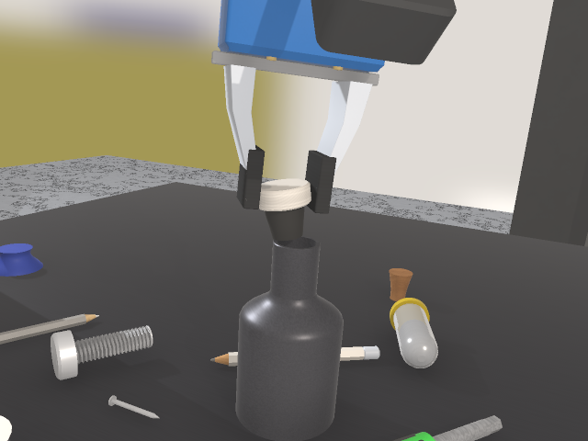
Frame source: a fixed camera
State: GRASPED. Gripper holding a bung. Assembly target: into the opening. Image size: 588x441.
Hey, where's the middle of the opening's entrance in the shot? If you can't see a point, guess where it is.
(296, 242)
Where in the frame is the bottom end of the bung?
(287, 235)
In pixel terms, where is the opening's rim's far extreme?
(296, 236)
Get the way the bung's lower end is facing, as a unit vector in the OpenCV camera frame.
[0.11, 0.95, 0.30]
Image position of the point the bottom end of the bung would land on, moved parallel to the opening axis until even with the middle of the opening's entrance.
(287, 240)
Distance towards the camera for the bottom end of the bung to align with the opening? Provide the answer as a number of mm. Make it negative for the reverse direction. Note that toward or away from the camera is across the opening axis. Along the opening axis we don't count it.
2.5
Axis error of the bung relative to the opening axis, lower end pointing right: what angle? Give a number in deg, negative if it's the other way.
10
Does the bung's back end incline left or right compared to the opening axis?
left
